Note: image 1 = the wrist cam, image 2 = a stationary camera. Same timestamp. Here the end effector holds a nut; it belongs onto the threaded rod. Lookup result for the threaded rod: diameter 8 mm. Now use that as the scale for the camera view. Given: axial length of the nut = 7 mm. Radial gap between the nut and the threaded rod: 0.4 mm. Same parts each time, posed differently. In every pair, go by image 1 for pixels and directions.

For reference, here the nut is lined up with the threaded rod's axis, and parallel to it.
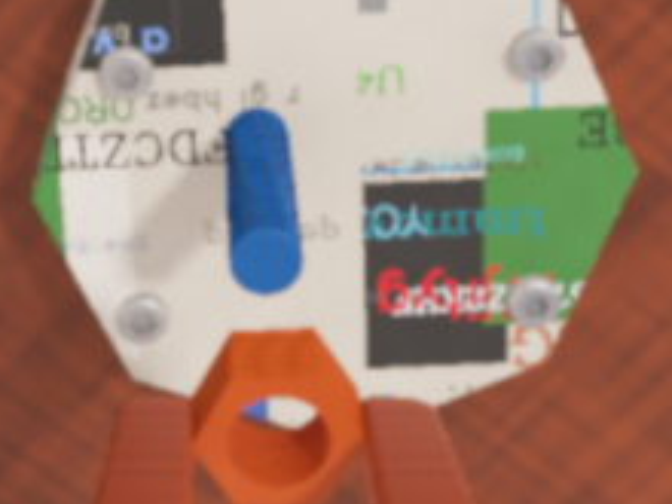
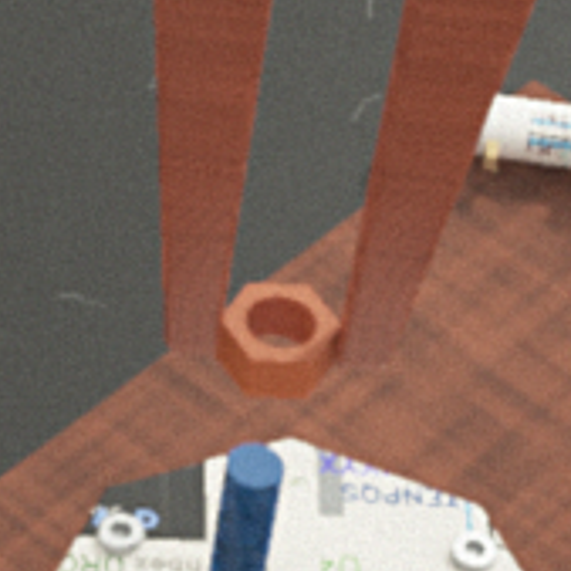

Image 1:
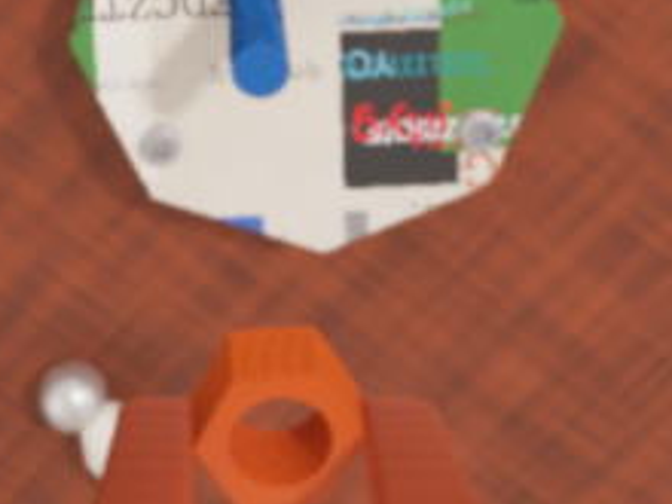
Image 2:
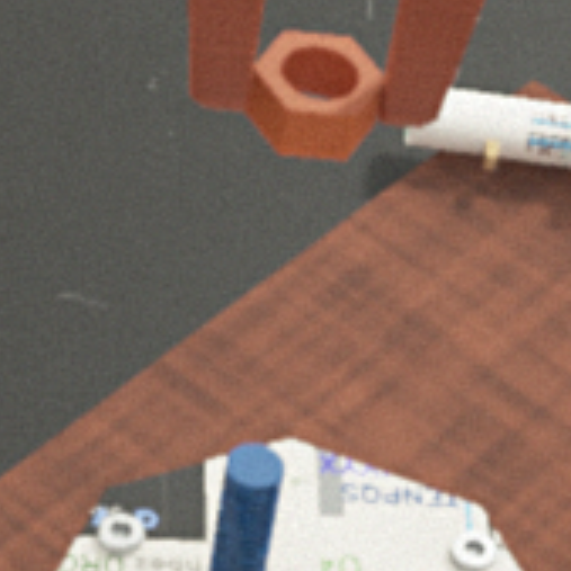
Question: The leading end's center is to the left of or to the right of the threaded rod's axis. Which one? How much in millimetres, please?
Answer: Left, 1.2 mm
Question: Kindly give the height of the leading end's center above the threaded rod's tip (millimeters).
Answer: 59.8 mm

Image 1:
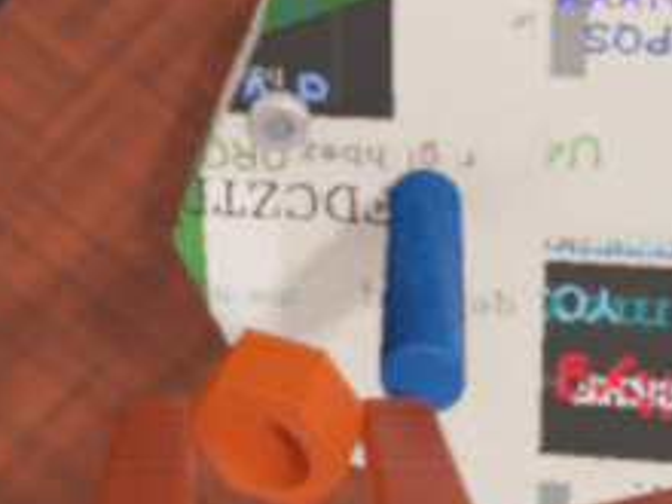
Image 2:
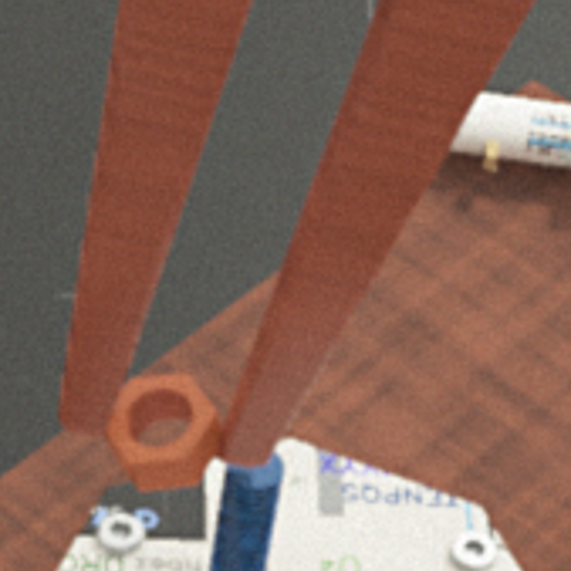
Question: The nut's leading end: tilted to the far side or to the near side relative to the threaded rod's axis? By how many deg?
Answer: Near side, 9°
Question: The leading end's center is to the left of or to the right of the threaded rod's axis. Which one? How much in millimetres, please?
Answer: Left, 11.4 mm
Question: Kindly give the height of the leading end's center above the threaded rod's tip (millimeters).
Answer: 2.1 mm

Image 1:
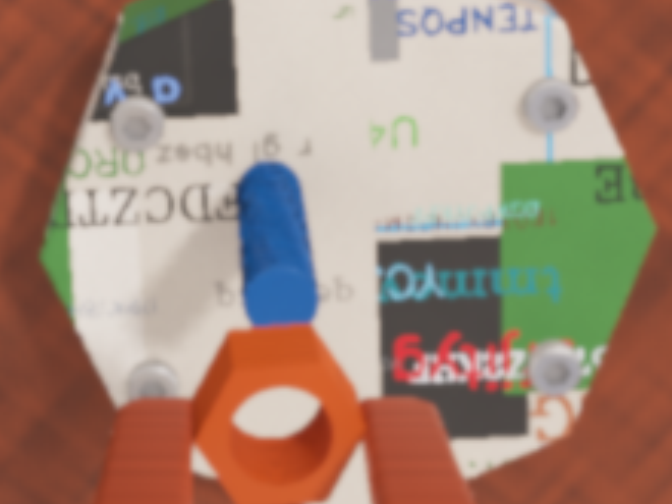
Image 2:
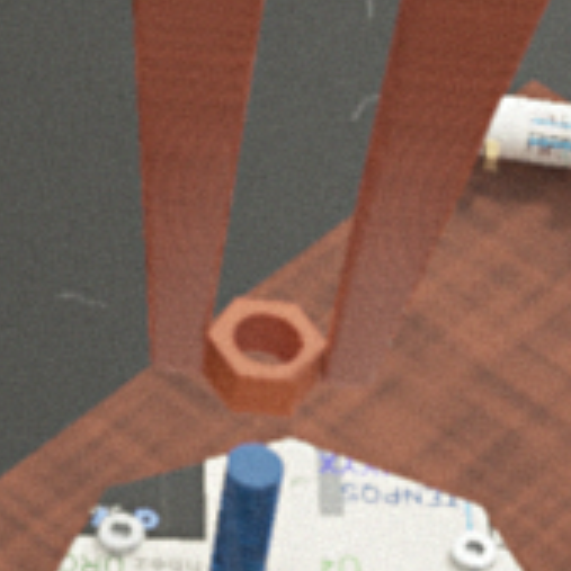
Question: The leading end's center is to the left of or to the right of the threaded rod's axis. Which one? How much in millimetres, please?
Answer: Left, 1.6 mm
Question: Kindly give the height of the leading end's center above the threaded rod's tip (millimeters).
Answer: 16.0 mm

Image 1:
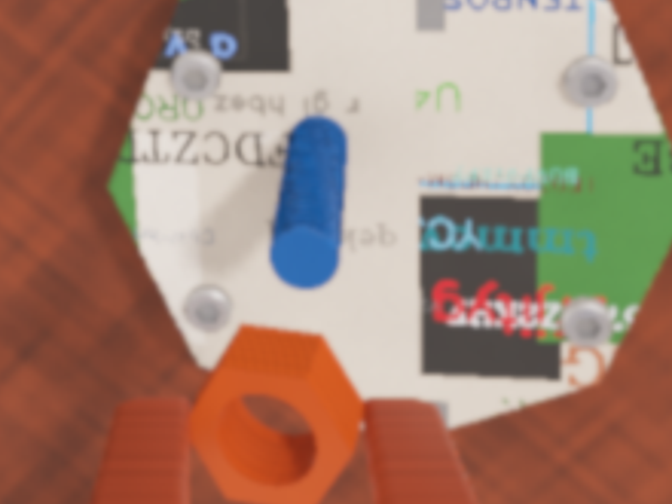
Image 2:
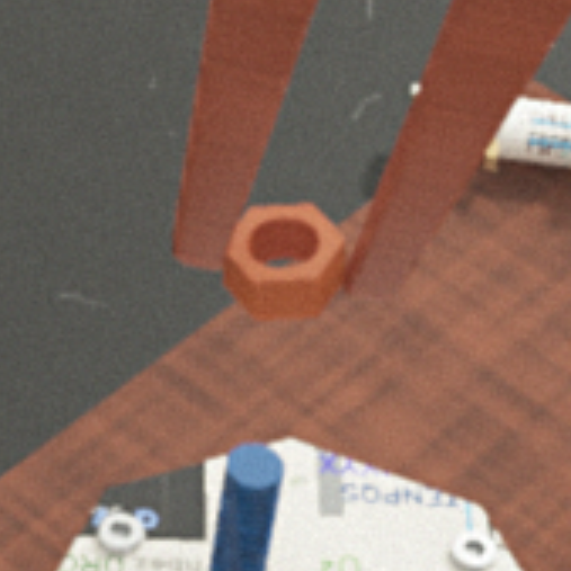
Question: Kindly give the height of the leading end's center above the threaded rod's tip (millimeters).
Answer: 28.0 mm
